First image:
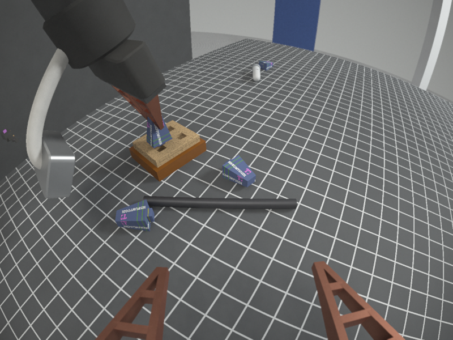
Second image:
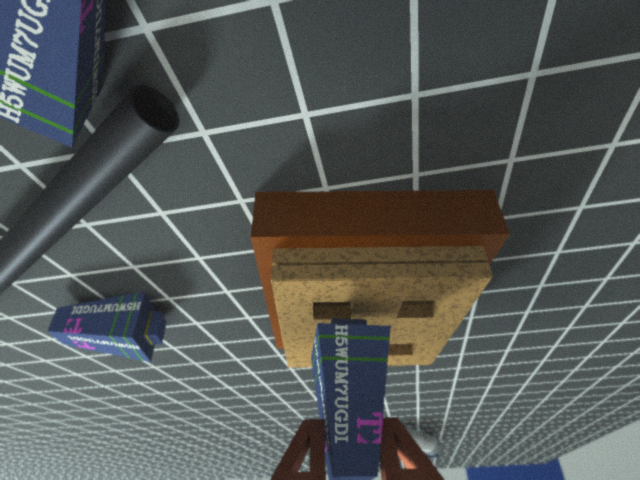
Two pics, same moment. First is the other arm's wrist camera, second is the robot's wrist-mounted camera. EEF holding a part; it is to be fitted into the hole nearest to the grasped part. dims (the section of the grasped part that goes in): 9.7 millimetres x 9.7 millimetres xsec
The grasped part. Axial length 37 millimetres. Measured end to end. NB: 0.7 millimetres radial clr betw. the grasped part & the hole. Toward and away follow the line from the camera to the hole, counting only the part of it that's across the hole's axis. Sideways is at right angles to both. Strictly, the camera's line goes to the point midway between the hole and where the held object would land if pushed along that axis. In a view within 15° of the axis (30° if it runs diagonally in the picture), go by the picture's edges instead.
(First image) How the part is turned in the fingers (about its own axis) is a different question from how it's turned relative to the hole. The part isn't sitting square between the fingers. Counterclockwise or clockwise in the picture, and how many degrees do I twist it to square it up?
Counterclockwise, 5°

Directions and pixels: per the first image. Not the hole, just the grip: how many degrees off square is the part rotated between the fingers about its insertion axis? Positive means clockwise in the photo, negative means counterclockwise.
5°

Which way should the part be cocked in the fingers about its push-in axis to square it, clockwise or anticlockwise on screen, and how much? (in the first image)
anticlockwise, 5°

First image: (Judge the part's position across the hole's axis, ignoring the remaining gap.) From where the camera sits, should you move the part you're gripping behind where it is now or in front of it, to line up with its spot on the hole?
In front

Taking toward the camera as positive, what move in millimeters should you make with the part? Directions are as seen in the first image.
4.8 mm

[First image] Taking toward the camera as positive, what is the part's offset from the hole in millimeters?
-4.8 mm

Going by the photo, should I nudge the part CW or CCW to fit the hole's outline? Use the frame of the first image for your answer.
Nudge it 5° CCW.

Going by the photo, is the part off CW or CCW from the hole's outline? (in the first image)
It's off 5° CW.

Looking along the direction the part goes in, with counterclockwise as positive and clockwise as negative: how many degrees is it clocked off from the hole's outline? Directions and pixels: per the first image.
-5°

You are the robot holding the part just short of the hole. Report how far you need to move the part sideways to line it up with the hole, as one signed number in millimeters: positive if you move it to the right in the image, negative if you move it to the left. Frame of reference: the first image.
-0.7 mm
